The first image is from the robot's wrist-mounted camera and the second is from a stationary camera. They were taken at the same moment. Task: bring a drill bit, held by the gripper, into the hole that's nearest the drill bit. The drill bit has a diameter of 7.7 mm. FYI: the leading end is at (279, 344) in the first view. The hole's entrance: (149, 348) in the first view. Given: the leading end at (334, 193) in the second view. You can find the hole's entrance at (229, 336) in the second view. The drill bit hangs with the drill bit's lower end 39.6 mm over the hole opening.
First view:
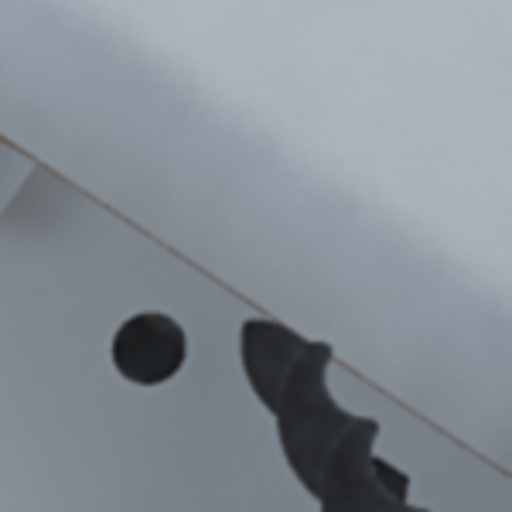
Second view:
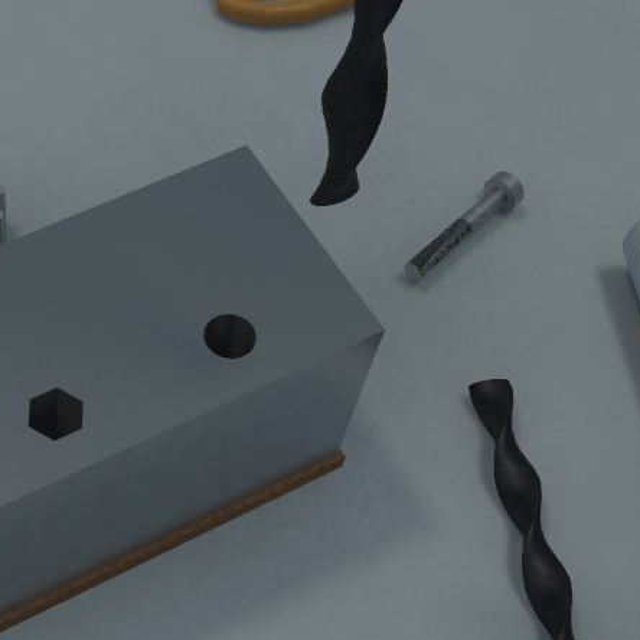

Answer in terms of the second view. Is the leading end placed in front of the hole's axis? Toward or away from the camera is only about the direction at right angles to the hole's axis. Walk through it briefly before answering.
The second view: leading end at (334, 193), hole at (229, 336)
The first view: leading end at (279, 344), hole at (149, 348)
Let g be the gap along the axis, d the offset away from the second view's camera, and s the offset to the right in the second view
s ≈ 9.4 mm
In the second view it looks 20.4 mm out along the axis: 0.56 g + 0.83 d - 0.03 s = 20.4
In the first view it looks 8.7 mm out along the axis: 0.37 g - 0.6 d - 0.71 s = 8.7
Solving: g = 39.1 mm, d = -1.5 mm
=> yes

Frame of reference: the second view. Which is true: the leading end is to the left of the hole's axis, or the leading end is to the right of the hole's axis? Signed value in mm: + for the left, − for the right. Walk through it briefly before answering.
Leading end at (334, 193), hole at (229, 336)
Gap along the axis ≈ 39.6 mm
Pushed straight in, it lands at (287, 358)
Its miss has a component of 61.8 px to the right
Scale that way ≈ 6.56 px/mm
Offset = 61.8 / 6.56 = 9.4 mm
=> -9.4

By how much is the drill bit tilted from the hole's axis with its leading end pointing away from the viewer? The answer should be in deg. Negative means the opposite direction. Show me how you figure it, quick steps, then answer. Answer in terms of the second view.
If it were straight, the drill bit would be seen about 40° from end-on
It's seen about 51° from end-on
Its rear end leans 51 - 40 = 11° away from the viewer, so its leading end points toward the viewer
=> -11

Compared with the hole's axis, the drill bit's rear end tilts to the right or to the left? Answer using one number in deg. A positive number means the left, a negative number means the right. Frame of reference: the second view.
+3

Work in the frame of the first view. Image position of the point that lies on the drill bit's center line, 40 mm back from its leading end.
(370, 511)

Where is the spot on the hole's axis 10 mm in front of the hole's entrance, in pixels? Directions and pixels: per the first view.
(178, 370)

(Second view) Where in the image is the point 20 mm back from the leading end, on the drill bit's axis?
(361, 60)

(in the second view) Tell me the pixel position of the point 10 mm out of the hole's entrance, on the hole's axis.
(237, 299)

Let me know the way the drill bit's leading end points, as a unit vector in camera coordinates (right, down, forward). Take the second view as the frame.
[-0.03, 0.65, 0.76]

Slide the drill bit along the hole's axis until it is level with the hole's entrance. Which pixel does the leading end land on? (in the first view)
(147, 262)

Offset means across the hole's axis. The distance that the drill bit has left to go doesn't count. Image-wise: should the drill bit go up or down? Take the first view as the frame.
Down

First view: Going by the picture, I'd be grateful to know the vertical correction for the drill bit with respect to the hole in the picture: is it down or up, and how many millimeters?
Down, 9.5 mm

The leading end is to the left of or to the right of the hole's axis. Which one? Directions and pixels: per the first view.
left

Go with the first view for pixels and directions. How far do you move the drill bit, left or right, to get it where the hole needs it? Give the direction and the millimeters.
0.7 mm right
